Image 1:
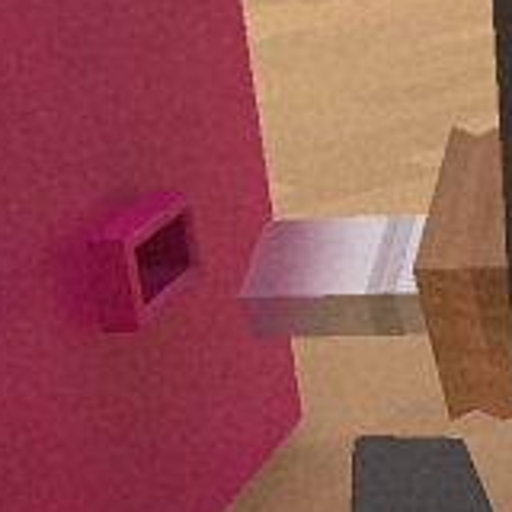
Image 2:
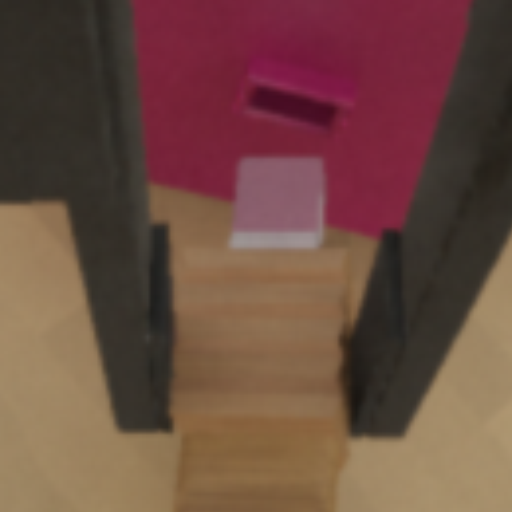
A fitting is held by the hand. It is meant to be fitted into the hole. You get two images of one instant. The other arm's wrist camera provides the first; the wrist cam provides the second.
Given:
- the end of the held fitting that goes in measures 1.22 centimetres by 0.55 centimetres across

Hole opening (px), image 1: (168, 259)
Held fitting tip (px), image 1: (258, 278)
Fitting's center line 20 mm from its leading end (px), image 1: (447, 272)
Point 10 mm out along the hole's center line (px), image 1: (257, 258)
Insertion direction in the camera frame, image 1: [-0.94, 0.00, 0.33]
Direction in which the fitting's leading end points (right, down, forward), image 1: [-0.96, 0.02, 0.27]
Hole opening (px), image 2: (293, 110)
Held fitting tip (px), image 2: (282, 168)
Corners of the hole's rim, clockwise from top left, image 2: (256, 87), (338, 109), (328, 131), (247, 111)
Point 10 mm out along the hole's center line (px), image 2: (285, 161)
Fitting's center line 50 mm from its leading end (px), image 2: (256, 482)
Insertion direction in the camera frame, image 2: [0.16, -0.92, 0.35]
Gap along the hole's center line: 9.6 mm
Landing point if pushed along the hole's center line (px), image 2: (290, 119)
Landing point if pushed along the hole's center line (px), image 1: (172, 279)
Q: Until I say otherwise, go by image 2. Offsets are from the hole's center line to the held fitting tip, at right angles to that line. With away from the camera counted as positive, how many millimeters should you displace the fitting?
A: -2.3 mm
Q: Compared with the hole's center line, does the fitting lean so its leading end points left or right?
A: Left
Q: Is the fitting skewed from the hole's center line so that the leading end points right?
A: No
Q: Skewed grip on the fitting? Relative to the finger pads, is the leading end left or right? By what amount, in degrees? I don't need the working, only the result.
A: Right, 4°
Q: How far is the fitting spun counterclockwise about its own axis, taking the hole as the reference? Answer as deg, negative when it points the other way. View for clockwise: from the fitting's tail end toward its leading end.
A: 21
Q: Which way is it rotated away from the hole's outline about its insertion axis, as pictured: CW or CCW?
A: CCW
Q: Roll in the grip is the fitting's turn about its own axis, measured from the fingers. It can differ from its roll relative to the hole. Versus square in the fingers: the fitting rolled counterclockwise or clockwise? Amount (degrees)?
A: Counterclockwise, 10°
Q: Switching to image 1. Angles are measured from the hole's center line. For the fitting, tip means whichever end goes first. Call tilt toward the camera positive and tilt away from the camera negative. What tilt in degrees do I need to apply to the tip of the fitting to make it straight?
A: -3°
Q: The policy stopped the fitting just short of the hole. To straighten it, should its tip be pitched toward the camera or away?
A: Its tip should be pitched away from the camera.
